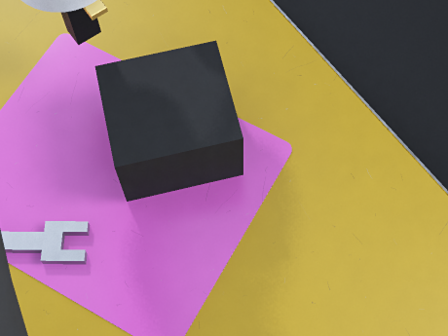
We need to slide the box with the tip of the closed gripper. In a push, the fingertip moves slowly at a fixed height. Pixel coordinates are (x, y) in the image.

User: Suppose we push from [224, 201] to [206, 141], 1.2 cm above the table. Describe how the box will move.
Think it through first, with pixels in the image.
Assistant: In the image, it goes mostly up.
The center of mass is at [171, 121]. Projected to the push's height, it's at [173, 134].
The push's line passes right of the center of mass.
Pushing up, right of the center of mass, turns it counterclockwise.
Answer: It slides, and turns counterclockwise by about 30° (seen from above).
